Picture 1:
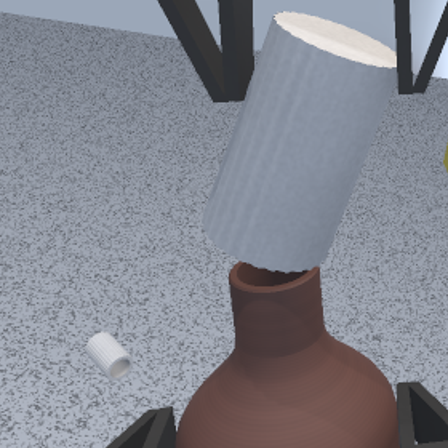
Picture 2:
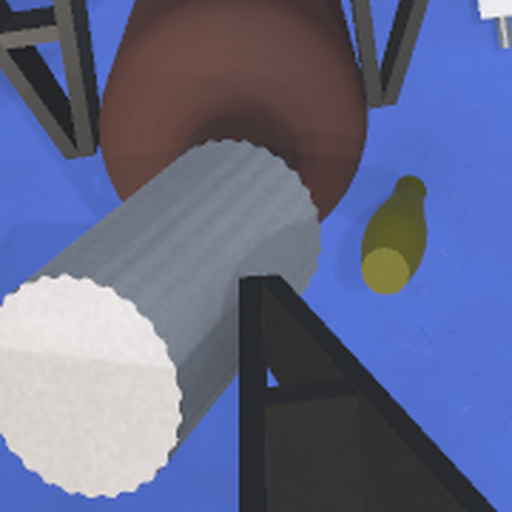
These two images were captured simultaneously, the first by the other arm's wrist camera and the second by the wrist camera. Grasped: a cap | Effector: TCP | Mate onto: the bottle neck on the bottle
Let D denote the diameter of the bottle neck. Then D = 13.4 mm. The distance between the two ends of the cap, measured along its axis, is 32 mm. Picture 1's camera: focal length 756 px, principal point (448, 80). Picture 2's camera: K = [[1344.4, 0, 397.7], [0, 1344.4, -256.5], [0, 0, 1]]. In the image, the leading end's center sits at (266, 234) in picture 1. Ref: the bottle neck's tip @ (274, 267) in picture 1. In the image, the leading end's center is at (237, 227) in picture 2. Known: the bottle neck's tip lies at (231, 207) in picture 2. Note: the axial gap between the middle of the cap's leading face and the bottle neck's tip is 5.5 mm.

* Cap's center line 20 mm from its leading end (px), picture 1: (311, 114)
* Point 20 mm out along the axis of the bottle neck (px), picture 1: (261, 142)
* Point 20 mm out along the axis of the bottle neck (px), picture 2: (228, 291)
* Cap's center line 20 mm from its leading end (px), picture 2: (146, 318)
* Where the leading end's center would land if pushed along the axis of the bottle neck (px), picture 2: (238, 206)
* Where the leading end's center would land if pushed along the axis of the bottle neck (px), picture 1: (269, 268)
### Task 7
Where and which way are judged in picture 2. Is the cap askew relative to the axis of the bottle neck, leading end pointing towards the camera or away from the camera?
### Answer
Towards
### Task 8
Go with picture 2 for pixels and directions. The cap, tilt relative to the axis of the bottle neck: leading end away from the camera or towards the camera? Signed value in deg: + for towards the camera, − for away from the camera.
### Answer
2
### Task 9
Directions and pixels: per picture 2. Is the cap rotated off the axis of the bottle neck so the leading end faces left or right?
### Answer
Right
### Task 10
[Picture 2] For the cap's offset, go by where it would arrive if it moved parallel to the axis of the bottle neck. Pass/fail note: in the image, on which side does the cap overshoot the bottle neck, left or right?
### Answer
Right
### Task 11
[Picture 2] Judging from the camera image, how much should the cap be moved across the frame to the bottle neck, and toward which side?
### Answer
0.7 mm toward the left
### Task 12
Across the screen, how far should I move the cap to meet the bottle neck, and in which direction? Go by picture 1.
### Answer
0.7 mm to the right
